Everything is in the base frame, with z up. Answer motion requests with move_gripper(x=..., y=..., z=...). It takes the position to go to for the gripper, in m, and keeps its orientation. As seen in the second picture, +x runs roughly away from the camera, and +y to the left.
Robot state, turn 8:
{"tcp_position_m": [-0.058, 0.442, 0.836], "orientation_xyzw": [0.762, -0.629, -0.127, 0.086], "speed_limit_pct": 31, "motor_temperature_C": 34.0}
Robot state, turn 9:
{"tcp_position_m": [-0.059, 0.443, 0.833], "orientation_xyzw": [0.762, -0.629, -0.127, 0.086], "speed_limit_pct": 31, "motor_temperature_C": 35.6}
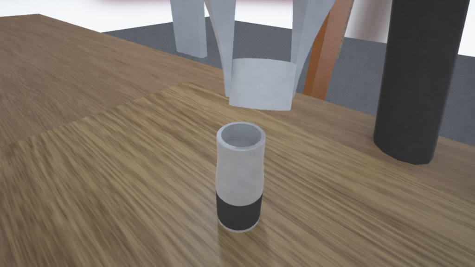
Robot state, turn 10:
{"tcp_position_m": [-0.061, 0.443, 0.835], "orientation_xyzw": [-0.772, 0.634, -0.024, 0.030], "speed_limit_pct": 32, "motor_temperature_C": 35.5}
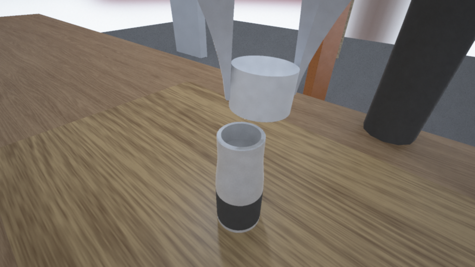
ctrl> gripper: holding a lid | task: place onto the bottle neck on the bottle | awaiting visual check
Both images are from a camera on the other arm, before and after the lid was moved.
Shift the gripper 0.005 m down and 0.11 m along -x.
move_gripper(x=-0.171, y=0.443, z=0.830)
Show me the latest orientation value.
[-0.772, 0.634, -0.024, 0.030]
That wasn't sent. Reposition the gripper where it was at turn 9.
move_gripper(x=-0.059, y=0.443, z=0.833)
